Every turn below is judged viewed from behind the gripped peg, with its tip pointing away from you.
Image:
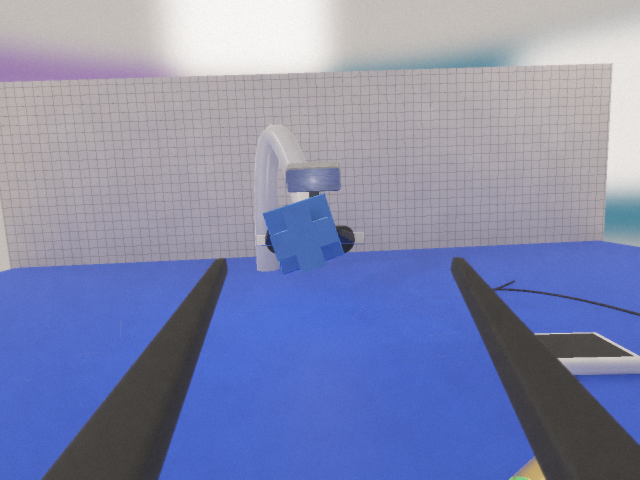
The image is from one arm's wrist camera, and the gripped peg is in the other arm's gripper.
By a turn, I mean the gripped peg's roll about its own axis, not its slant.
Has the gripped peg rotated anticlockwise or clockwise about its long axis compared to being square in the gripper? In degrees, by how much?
clockwise, 17°
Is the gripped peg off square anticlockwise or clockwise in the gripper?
clockwise
